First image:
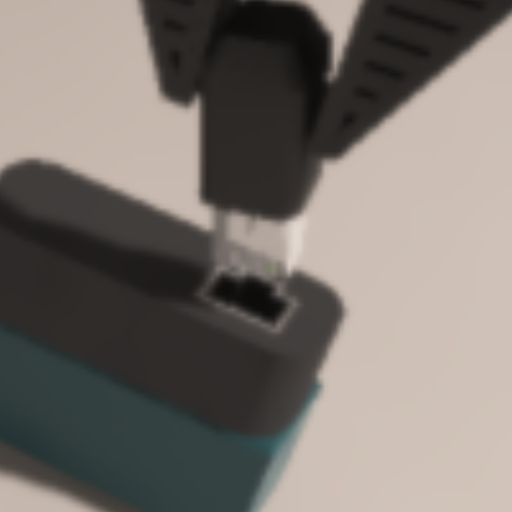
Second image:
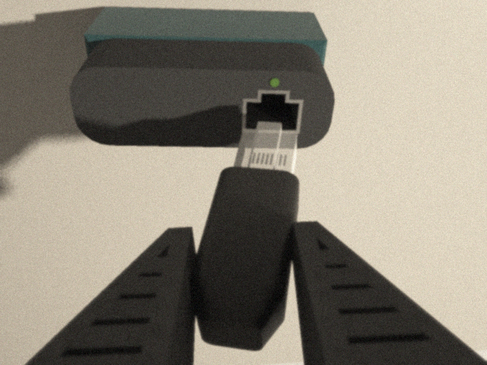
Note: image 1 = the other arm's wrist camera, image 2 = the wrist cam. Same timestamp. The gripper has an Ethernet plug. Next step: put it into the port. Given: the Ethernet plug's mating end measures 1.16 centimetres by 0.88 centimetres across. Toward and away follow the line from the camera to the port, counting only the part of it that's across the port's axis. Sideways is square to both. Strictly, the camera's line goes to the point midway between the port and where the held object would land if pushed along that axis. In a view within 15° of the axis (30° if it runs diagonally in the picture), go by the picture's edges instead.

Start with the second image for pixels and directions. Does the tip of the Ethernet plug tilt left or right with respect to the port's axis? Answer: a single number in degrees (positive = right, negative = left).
13
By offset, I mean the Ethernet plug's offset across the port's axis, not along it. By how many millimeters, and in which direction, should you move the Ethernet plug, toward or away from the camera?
1.1 mm toward the camera
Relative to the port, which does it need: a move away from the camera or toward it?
toward
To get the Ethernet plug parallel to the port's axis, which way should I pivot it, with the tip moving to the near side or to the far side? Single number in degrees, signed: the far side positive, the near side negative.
9
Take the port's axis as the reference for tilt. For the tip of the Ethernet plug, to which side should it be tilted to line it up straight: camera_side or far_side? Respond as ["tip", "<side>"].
["tip", "far_side"]
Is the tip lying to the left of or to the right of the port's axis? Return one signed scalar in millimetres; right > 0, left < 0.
-1.1
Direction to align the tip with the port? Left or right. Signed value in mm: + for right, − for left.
1.1
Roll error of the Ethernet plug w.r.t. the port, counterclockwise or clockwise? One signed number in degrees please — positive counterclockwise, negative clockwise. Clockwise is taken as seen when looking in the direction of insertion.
4
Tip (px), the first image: (256, 256)
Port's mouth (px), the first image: (247, 299)
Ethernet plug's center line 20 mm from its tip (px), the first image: (261, 160)
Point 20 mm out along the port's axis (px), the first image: (287, 199)
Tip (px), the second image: (270, 141)
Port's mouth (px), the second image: (271, 116)
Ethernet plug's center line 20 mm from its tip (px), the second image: (256, 210)
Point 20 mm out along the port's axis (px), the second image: (278, 163)
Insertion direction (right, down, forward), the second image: [-0.02, -0.59, 0.81]
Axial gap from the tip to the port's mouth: 9.2 mm
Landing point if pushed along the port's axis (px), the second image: (267, 121)
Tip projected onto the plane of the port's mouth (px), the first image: (239, 301)
